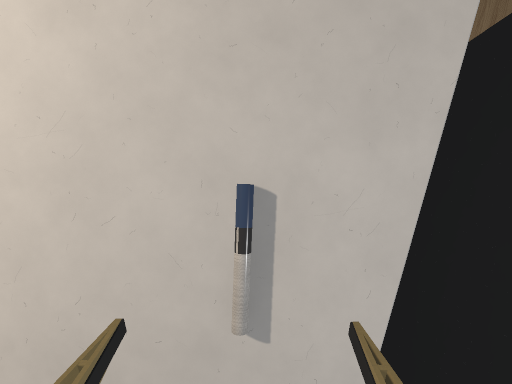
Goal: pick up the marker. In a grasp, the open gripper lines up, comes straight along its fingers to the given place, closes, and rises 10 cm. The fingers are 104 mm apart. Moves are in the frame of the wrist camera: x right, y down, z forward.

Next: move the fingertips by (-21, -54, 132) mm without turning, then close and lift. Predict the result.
It's held firmly, and lifts cleanly.

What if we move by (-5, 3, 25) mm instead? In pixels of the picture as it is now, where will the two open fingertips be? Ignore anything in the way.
(137, 307) and (324, 310)

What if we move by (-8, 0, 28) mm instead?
(134, 301) and (317, 303)
